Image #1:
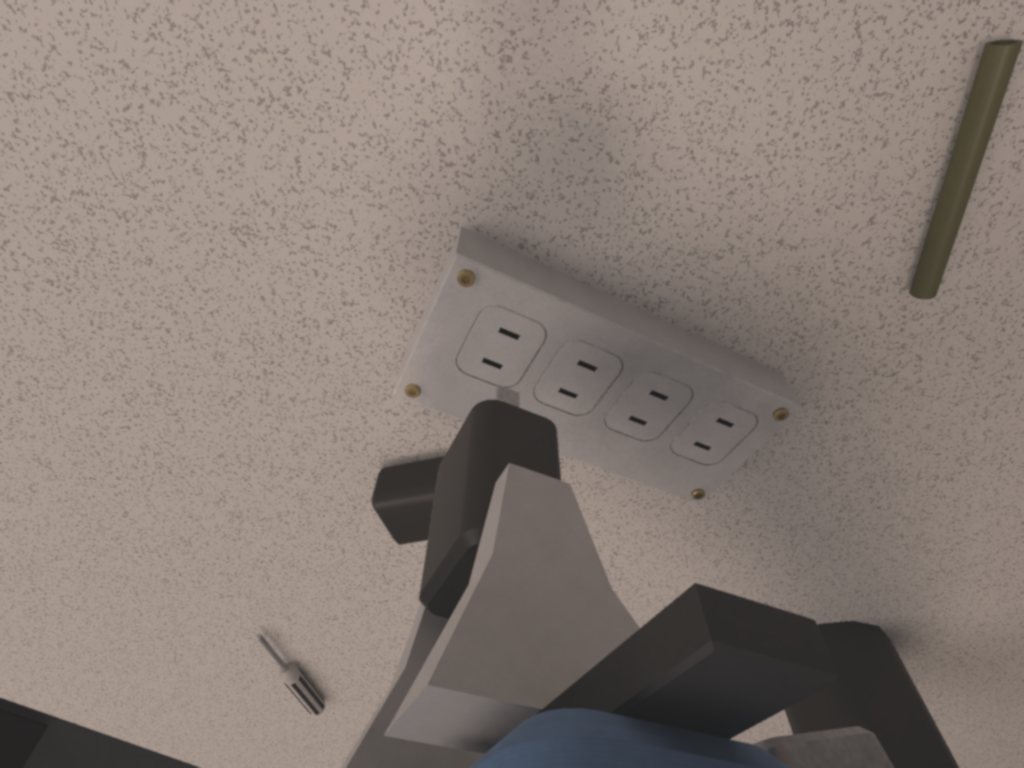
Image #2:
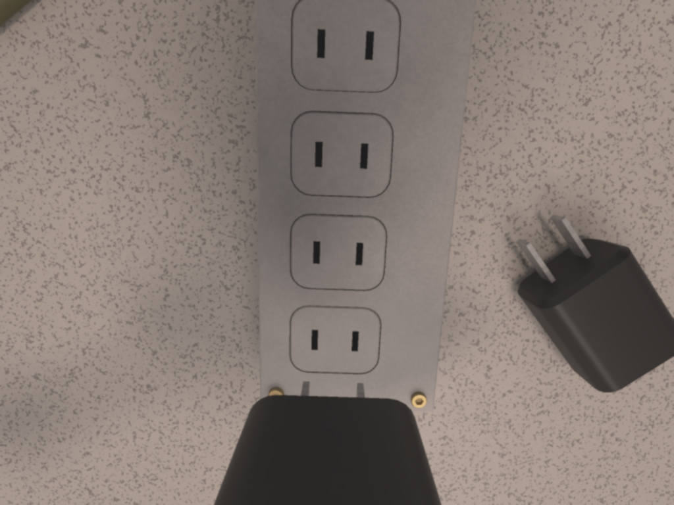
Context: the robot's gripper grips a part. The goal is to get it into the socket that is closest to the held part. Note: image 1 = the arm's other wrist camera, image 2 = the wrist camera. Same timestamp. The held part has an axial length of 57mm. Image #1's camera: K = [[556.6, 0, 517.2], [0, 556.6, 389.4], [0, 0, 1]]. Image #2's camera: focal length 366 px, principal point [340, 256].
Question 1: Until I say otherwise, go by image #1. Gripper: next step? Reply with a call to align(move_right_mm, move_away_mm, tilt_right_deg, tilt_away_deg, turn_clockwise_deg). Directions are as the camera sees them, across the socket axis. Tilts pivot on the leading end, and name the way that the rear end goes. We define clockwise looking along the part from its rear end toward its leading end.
align(0.0, 0.0, 0, 0, 0)

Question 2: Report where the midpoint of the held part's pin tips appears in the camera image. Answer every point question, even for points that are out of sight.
[498, 405]

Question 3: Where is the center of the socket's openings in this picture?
[500, 349]

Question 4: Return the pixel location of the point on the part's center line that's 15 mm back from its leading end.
[496, 443]

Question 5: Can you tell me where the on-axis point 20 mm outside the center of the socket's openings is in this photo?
[498, 387]

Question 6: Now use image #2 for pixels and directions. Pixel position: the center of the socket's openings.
[334, 340]

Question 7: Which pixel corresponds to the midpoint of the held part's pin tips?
[332, 393]

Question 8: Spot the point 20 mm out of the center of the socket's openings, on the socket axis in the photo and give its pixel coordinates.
[333, 374]

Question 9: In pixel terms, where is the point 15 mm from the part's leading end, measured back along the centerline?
[331, 437]

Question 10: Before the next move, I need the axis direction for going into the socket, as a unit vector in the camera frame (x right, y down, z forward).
[0.00, -0.22, 0.97]

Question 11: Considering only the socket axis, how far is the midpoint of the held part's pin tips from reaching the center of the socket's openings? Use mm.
28.1 mm

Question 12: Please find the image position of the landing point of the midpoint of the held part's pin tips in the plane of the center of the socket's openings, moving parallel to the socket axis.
[334, 340]

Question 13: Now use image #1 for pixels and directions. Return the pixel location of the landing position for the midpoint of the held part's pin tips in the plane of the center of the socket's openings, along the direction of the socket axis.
[500, 348]

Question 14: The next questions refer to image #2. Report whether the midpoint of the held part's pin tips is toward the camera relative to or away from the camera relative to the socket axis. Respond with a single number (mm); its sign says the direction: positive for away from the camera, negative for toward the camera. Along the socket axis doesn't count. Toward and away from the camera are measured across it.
0.0

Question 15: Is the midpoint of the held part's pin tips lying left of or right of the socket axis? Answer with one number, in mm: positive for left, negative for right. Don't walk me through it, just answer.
0.0
